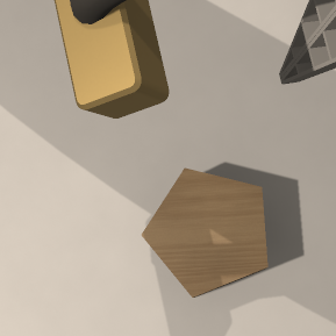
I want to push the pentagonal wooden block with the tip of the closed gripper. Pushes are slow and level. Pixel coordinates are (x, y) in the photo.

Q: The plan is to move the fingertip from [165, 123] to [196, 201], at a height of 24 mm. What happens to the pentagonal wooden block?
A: It slides along with almost no turn.

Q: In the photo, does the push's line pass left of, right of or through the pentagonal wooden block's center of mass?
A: Through it

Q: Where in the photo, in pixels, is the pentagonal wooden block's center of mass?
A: [210, 233]

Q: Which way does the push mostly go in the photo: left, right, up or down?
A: down
